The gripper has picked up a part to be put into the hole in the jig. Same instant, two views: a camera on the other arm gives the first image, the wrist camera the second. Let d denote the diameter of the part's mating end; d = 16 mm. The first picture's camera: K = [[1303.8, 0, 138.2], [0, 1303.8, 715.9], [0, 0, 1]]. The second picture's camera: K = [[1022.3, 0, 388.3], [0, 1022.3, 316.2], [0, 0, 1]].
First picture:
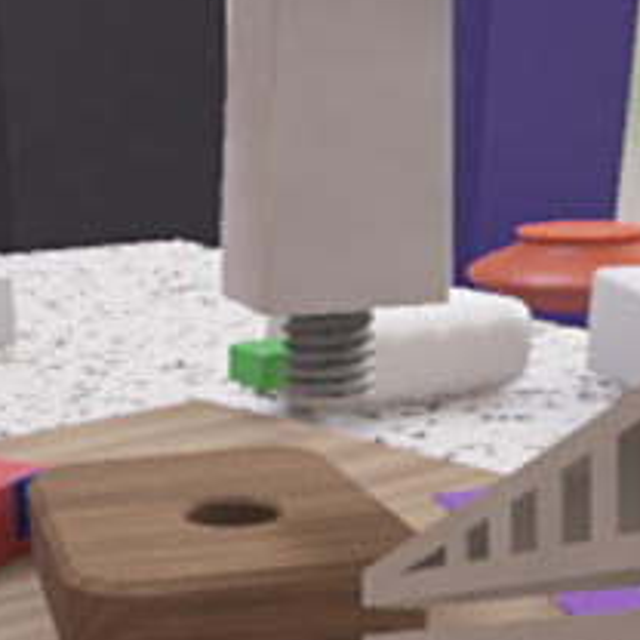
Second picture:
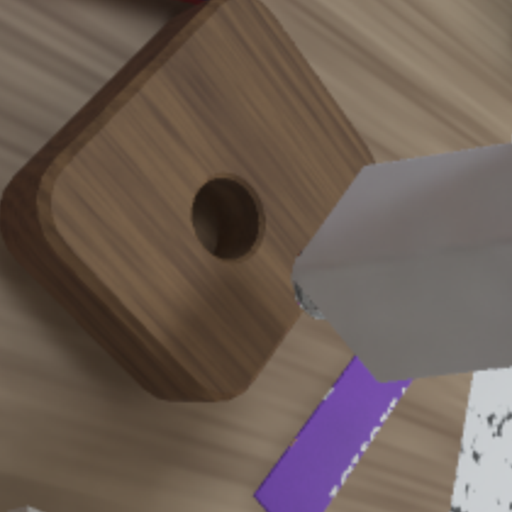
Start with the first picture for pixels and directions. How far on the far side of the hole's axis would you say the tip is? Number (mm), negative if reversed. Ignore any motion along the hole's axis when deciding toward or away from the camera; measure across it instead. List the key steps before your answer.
The first picture: tip at [327, 396], hole at [232, 511]
The second picture: tip at [319, 281], hole at [229, 218]
Let g be the gap along the axis, d the offset away from the first picture's camera, and s the offset to the right in the first picture
s ≈ 16.3 mm
In the first picture it looks 18.8 mm out along the axis: 0.96 g + 0.29 d - 0.01 s = 18.8
In the second picture it looks 14.5 mm out along the axis: 0.61 g + 0.76 d + 0.22 s = 14.5
Solving: g = 20.3 mm, d = -2.0 mm
=> -2.0
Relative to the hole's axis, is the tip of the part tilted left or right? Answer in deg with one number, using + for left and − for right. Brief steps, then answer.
Tip at [327, 396]
50 mm back along its center line: [334, 64]
If it were straight, that would be at [334, 64]
The difference has a component of 0.6 px right
At about 6.66 px/mm, that's 0.6 / 6.66 = 0.1 mm
Its rear end leans asin(0.1 / 50) = 0° that way
=> 0
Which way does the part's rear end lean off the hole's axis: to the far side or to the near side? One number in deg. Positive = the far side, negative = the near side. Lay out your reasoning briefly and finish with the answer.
If it were straight, the part would be seen about 78° from end-on
It's seen about 79° from end-on
Its rear end leans 79 - 78 = 1° to the far side, so its tip points to the near side
=> 1
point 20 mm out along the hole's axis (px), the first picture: [230, 397]
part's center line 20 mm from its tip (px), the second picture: [391, 271]
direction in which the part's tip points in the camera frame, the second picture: [-0.72, 0.07, 0.69]
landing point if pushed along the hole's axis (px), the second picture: [256, 290]
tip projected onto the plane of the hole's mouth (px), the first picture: [324, 513]
